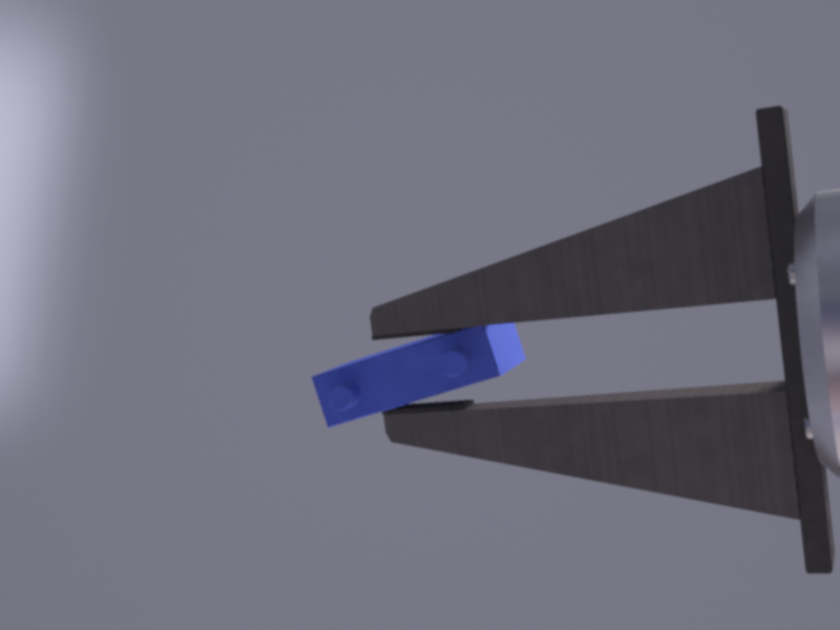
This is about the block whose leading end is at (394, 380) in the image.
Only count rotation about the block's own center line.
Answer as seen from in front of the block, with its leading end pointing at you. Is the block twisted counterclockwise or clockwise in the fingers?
Counterclockwise
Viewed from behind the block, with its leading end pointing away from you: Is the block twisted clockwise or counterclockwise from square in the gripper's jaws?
Clockwise
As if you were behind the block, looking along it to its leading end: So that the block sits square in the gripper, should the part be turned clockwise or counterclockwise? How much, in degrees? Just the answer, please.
Counterclockwise, 11°
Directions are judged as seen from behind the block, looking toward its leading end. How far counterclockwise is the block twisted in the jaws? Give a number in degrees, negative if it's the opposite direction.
-11
